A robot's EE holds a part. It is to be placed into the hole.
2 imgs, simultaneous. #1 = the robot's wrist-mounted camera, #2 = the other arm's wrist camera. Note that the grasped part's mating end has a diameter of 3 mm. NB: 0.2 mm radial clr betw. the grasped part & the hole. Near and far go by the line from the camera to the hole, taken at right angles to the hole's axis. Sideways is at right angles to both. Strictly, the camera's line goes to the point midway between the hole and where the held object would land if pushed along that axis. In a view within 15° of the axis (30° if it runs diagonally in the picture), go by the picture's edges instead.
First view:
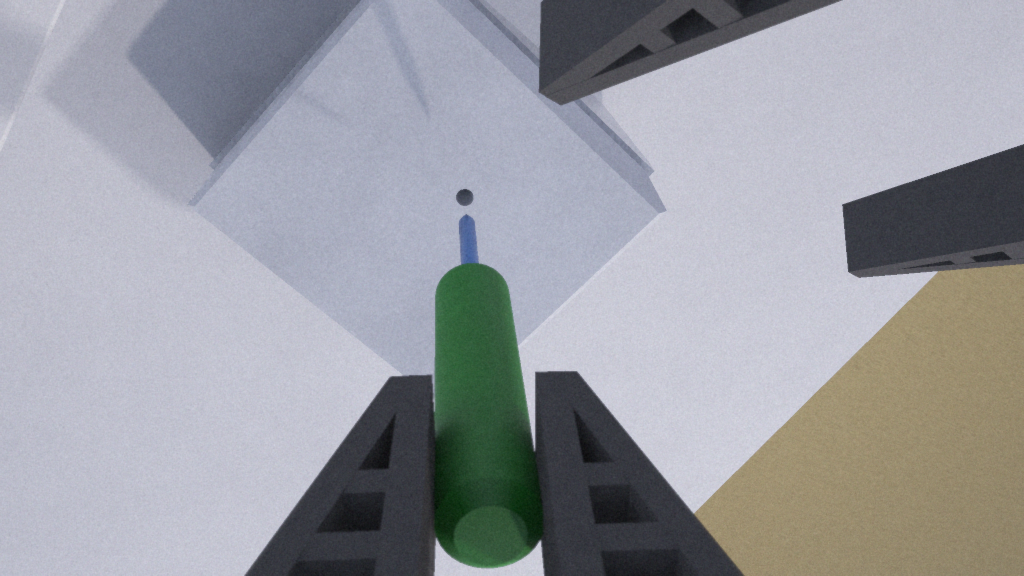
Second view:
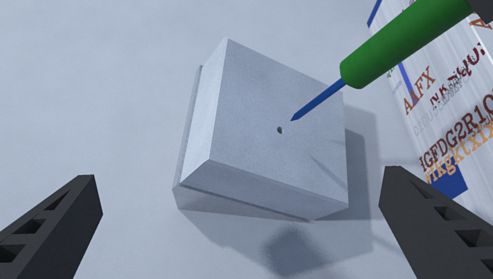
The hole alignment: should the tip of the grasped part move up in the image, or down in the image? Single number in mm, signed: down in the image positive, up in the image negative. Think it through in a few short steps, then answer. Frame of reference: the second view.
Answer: Tip at [290, 120], hole at [280, 130]
Gap along the axis ≈ 8.5 mm
Pushed straight in, it lands at [279, 129]
Its miss has a component of 1.3 px up in the image
Scale that way ≈ 2.32 px/mm
Offset = 1.3 / 2.32 = 0.6 mm
So: 0.6
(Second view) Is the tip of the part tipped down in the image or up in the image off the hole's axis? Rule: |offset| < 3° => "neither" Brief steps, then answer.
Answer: Tip at [290, 120]
50 mm back along its center line: [383, 51]
If it were straight, that would be at [385, 50]
The difference has a component of 0.1 px up in the image
At about 3.27 px/mm, that's 0.1 / 3.27 = 0.0 mm
Its rear end leans asin(0.0 / 50) = 0° that way
So: neither
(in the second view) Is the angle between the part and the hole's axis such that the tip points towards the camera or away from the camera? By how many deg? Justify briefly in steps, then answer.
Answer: If it were straight, the part would be seen about 46° from end-on
It's seen about 44° from end-on
Its rear end leans 46 - 44 = 2° towards the camera, so its tip points away from the camera
So: away, 2°
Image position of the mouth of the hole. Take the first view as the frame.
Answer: [464, 197]
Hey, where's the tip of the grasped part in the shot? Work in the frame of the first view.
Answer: [466, 215]
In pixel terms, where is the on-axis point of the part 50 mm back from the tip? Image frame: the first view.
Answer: [475, 335]
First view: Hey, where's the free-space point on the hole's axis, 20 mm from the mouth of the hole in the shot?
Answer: [464, 234]
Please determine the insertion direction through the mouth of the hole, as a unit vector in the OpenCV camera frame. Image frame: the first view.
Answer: [-0.03, -0.41, 0.91]
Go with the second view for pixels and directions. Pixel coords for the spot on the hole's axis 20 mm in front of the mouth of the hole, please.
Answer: [309, 108]
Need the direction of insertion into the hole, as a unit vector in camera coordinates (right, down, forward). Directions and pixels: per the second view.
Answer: [-0.49, 0.39, 0.78]
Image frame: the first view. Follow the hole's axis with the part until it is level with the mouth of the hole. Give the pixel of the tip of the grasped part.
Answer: [466, 200]
